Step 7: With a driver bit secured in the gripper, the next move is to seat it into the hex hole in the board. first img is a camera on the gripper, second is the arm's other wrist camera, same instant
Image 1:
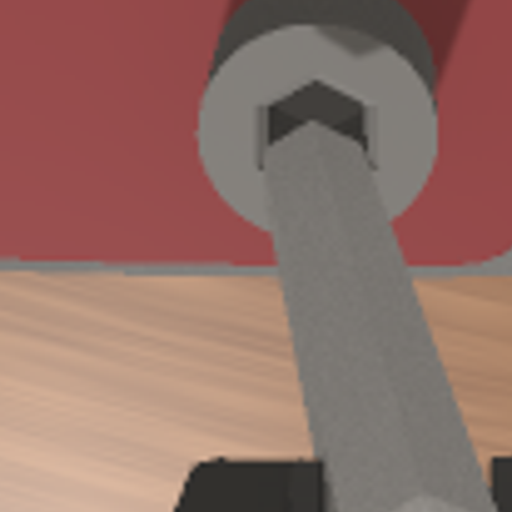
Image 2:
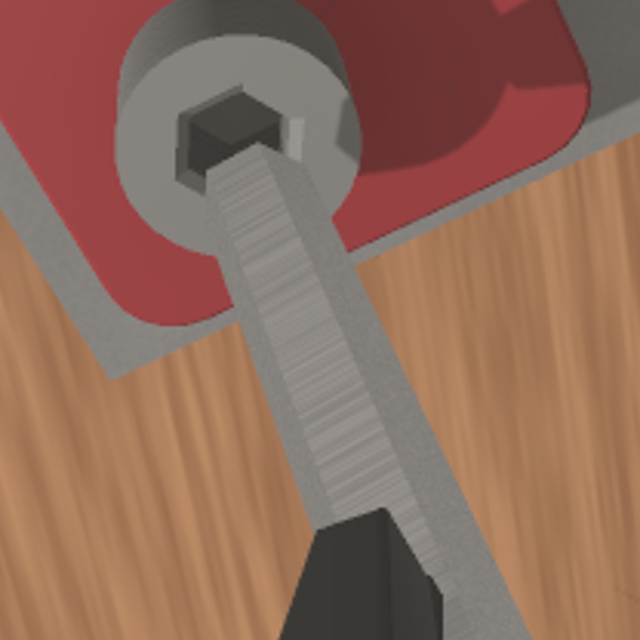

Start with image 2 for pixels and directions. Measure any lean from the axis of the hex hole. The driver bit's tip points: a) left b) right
a
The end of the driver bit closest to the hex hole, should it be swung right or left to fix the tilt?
It should be swung right.
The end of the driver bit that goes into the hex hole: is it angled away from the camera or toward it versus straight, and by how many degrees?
Toward the camera, 5.4°
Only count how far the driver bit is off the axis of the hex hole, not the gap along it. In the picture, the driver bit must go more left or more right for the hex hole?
More left
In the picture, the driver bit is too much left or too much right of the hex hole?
Too much right
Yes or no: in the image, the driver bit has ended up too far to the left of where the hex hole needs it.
No
